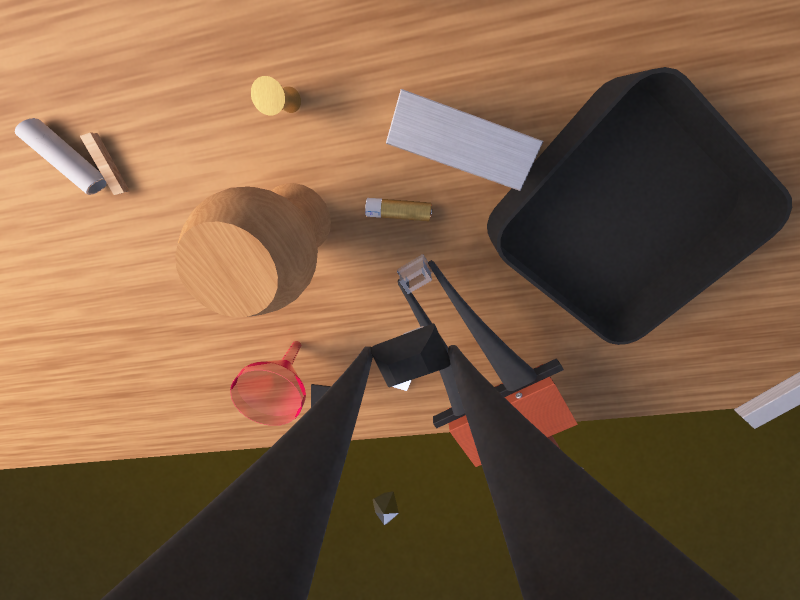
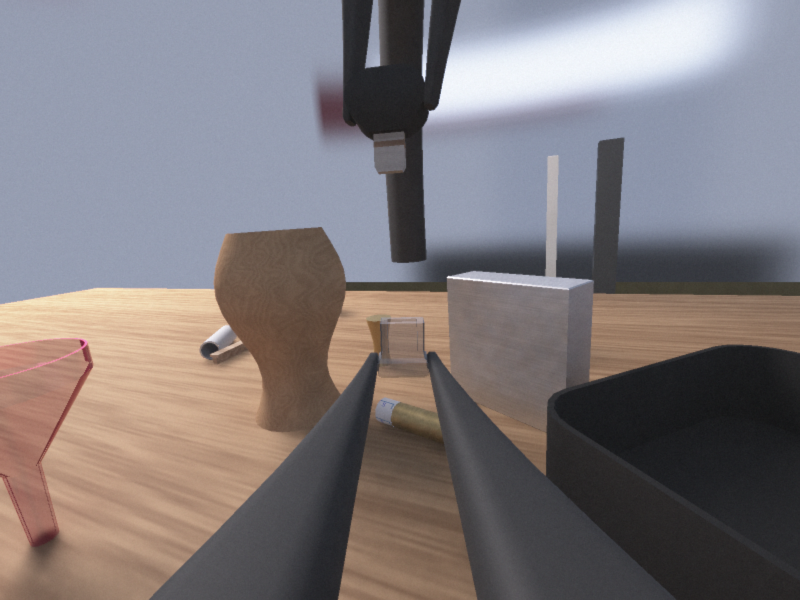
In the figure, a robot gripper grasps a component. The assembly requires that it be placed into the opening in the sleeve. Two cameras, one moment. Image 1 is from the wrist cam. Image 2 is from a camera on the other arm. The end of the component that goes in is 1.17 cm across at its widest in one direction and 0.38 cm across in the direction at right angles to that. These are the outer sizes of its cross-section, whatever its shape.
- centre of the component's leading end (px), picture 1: [414, 332]
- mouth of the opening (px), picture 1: [415, 281]
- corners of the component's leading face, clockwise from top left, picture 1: [404, 332], [422, 326], [425, 331], [407, 338]
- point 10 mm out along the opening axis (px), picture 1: [416, 286]
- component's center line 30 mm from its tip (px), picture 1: [409, 359]
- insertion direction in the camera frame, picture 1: [0.02, -0.41, 0.91]
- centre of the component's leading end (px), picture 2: [390, 172]
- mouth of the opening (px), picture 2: [402, 320]
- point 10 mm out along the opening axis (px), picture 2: [401, 297]
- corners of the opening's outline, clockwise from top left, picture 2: [387, 319], [416, 318], [417, 321], [387, 322]
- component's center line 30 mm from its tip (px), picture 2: [387, 92]
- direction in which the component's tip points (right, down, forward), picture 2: [0.03, 1.00, 0.06]
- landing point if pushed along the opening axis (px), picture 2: [394, 321]
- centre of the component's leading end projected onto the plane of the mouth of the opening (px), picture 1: [413, 286]
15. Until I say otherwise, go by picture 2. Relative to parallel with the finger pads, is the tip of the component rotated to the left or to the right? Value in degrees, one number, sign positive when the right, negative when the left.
5
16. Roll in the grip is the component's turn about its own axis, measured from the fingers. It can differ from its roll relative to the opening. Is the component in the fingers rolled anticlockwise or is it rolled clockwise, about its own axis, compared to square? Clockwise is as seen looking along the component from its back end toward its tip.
anticlockwise
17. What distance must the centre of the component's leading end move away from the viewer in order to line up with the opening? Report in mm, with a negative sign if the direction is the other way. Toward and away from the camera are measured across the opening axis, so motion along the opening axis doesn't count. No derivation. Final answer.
2
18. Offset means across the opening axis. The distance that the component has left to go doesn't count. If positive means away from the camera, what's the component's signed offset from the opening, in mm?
-2 mm
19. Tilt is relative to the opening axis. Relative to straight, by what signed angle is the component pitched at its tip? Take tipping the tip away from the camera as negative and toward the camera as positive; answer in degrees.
+9°
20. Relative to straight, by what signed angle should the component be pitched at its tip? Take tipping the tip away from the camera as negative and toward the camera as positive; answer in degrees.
-9°
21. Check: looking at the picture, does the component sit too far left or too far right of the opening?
Too far left
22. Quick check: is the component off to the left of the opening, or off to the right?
It's off to the left.
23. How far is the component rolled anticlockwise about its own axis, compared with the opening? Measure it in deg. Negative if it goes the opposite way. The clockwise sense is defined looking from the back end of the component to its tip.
-8
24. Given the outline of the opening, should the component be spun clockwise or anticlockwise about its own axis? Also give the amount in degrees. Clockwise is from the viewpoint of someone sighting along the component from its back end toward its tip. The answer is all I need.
anticlockwise, 8 deg
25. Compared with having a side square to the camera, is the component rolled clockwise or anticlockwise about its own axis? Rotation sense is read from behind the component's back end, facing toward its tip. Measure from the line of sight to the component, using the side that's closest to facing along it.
clockwise
